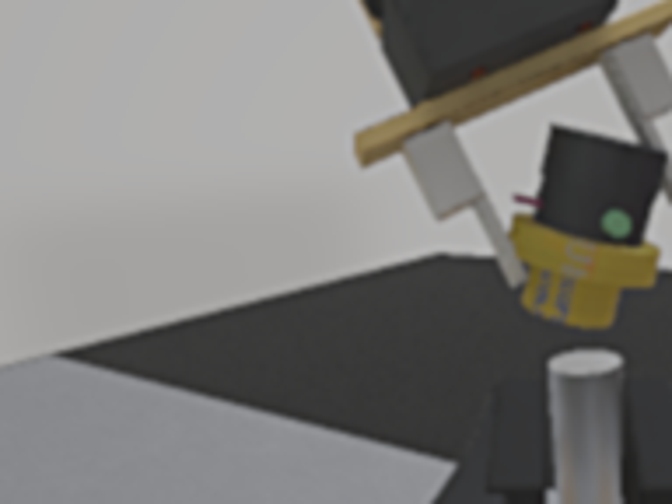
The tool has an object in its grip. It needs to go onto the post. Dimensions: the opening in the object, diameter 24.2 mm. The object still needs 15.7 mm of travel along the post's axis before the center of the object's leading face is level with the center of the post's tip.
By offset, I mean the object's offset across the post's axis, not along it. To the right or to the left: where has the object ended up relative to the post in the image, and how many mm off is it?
To the left, 4.4 mm

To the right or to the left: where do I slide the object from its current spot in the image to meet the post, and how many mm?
To the right, 4.4 mm

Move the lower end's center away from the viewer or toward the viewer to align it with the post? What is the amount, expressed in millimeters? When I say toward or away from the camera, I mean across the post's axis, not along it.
Hard to tell from this view: somewhere between 12.0 mm toward and 3.0 mm away. A closer look or another angle would help.

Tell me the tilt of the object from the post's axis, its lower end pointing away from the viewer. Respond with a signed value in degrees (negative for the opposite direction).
0

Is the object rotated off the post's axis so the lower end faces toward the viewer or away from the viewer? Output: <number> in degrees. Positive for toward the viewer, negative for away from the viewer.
0

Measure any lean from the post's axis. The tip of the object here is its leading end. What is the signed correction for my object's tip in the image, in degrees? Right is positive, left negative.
17°

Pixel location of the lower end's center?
(567, 312)

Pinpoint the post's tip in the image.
(584, 362)

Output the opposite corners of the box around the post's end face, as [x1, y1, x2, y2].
[548, 351, 621, 373]

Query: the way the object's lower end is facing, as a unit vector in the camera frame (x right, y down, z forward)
[-0.23, 0.95, 0.19]

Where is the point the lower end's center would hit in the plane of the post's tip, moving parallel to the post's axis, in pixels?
(570, 361)

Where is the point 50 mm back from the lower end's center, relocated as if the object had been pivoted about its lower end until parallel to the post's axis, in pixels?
(556, 147)
